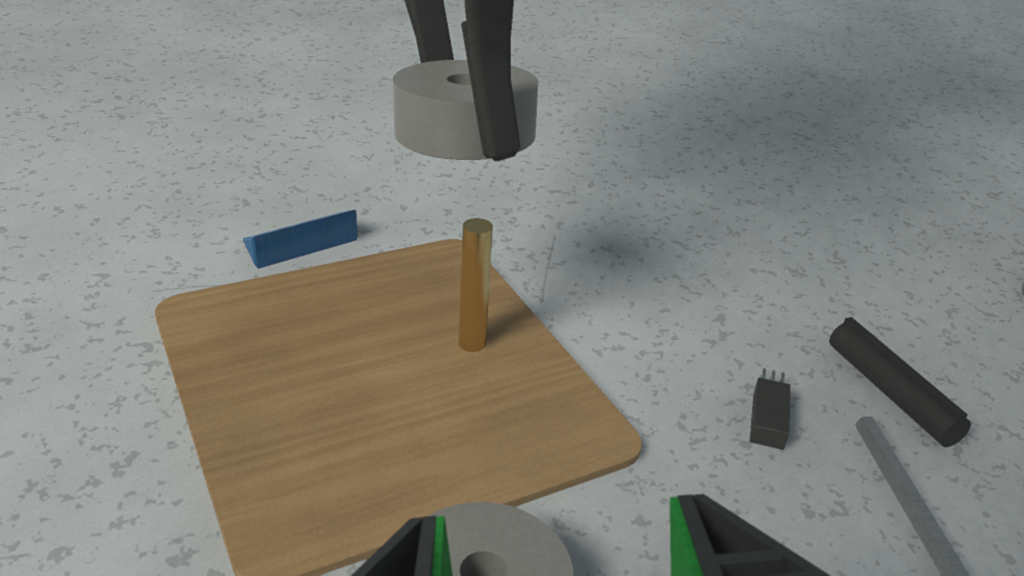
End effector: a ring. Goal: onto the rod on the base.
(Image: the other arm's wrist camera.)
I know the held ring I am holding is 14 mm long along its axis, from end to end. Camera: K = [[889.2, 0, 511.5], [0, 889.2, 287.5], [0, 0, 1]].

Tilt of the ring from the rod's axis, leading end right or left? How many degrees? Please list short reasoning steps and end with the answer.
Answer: Leading end at [465, 134]
10 mm back along its center line: [465, 95]
If it were straight, that would be at [466, 96]
The difference has a component of 1.1 px left
At about 4.13 px/mm, that's 1.1 / 4.13 = 0.3 mm
Its tail end leans asin(0.3 / 10) = 2° that way, so its leading end points right
So: right, 2°
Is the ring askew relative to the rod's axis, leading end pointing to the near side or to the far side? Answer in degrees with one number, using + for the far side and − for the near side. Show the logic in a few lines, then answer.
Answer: Leading end at [465, 134]
10 mm back along its center line: [465, 95]
If it were straight, that would be at [466, 96]
The difference has a component of 1.3 px to the far side
At about 1.58 px/mm, that's 1.3 / 1.58 = 0.8 mm
Its tail end leans asin(0.8 / 10) = 5° that way, so its leading end points to the near side
So: -5
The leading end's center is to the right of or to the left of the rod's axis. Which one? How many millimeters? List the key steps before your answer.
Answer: Leading end at [465, 134], rod at [477, 225]
Gap along the axis ≈ 22.0 mm
Pushed straight on, it lands at [462, 212]
Its miss has a component of 15.9 px left
Scale that way ≈ 3.86 px/mm
Offset = 15.9 / 3.86 = 4.1 mm
So: left, 4.1 mm
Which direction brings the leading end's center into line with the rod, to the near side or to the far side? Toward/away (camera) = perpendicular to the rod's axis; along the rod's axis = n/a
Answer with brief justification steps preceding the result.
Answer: Leading end at [465, 134], rod at [477, 225]
Gap along the axis ≈ 22.0 mm
Pushed straight on, it lands at [462, 212]
Its miss has a component of 12.6 px to the far side
Scale that way ≈ 1.91 px/mm
Offset = 12.6 / 1.91 = 6.6 mm
So: near side
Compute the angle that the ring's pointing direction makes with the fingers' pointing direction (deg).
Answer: 11°
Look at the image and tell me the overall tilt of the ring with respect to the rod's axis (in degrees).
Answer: 5°
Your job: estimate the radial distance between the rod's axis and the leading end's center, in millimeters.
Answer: 7.8 mm
